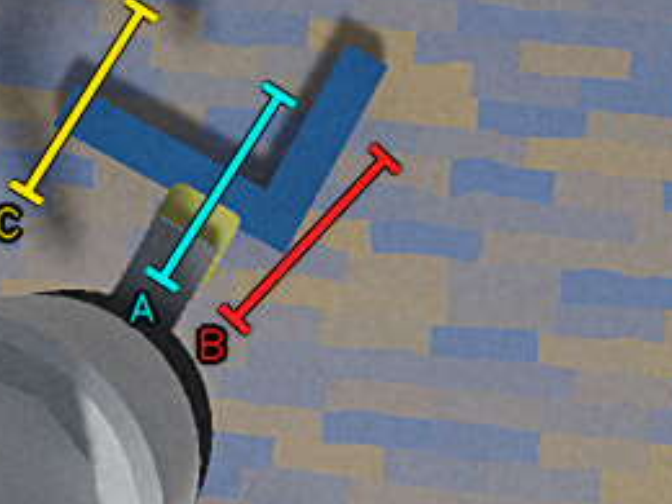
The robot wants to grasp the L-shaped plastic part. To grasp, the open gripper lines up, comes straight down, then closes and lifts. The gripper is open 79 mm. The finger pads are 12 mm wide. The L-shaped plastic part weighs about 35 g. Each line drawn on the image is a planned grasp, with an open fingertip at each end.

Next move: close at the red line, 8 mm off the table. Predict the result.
A finger catches its edge, and pushes it aside.
